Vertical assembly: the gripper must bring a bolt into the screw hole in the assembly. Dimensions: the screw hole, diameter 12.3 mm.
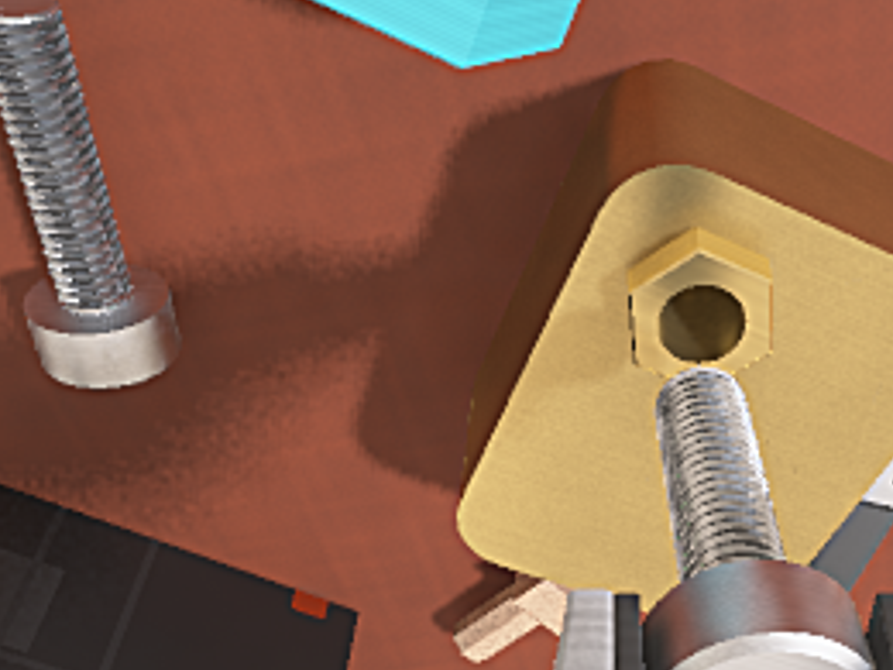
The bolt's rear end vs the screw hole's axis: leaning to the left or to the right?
Right

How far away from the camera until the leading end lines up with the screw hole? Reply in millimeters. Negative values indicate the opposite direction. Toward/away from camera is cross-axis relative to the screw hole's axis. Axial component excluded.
-2.4

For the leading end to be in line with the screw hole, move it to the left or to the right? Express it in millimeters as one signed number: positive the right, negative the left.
1.5

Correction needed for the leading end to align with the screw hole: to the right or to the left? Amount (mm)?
Right, 1.5 mm

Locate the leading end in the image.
(699, 404)

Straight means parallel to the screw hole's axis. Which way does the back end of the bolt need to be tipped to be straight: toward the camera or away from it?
The back end needs to be tipped away from the camera.

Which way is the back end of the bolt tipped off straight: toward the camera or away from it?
The back end is tipped toward the camera.

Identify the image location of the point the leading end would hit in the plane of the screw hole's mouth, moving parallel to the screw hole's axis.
(692, 341)

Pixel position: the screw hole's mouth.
(701, 325)

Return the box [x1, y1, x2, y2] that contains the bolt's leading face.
[655, 365, 743, 441]

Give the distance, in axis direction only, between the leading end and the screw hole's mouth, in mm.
14.8 mm
